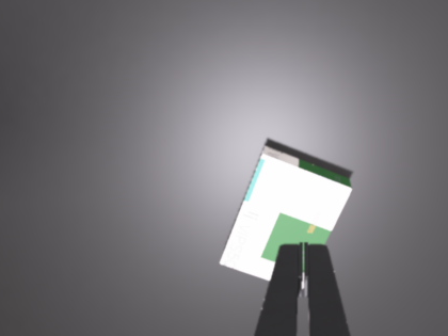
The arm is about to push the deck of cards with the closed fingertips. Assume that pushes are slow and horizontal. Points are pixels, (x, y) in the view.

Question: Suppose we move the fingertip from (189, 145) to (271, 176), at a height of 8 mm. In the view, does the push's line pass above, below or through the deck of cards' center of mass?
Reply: Above it

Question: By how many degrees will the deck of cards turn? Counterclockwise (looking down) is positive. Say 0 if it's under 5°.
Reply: -15
